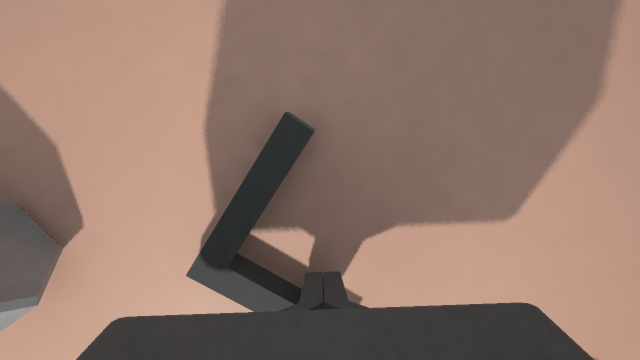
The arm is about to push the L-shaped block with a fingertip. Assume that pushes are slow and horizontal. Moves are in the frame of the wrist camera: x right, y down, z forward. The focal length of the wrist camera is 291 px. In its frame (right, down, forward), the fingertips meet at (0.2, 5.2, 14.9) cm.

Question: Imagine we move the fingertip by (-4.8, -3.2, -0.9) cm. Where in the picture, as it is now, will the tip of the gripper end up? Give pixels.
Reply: (224, 222)

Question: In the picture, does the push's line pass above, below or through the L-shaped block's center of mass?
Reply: Through it

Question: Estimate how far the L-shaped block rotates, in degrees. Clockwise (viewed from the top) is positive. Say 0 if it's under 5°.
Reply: 0
